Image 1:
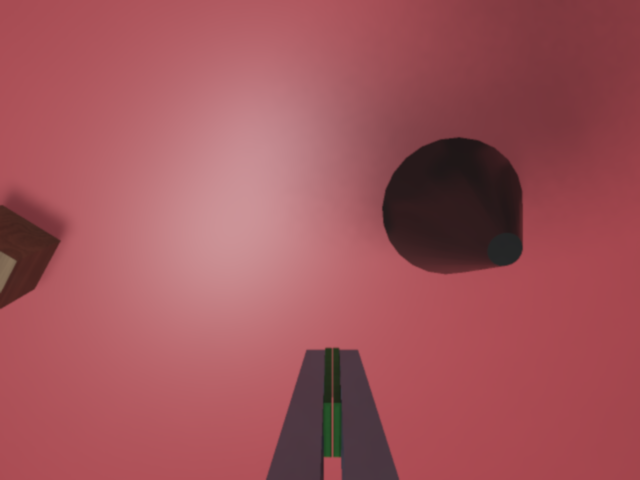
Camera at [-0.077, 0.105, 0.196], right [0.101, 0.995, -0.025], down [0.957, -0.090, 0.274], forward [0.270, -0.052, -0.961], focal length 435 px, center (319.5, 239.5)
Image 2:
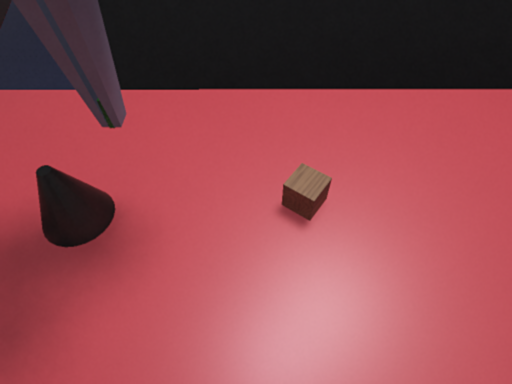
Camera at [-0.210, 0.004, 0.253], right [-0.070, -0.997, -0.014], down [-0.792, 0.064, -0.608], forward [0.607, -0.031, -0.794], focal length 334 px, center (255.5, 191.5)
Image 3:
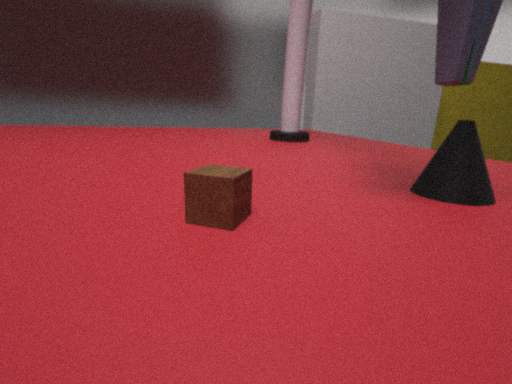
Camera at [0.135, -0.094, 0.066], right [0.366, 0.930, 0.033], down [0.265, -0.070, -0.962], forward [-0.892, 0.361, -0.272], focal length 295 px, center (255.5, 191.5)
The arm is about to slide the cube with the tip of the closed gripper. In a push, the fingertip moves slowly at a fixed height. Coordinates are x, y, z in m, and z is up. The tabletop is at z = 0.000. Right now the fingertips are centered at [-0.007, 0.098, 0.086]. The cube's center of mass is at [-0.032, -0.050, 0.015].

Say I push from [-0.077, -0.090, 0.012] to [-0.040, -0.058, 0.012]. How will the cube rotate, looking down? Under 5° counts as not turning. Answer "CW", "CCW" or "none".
none
